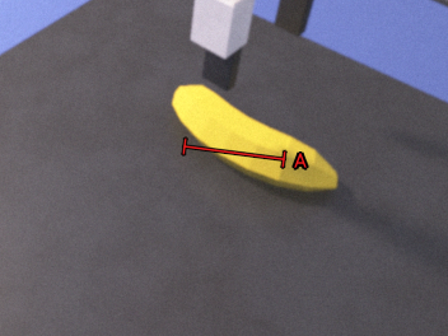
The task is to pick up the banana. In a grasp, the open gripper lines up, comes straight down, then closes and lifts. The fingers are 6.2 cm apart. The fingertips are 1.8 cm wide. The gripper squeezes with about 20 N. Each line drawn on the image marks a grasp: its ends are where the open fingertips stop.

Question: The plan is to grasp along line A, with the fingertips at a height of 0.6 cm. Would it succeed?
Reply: No.
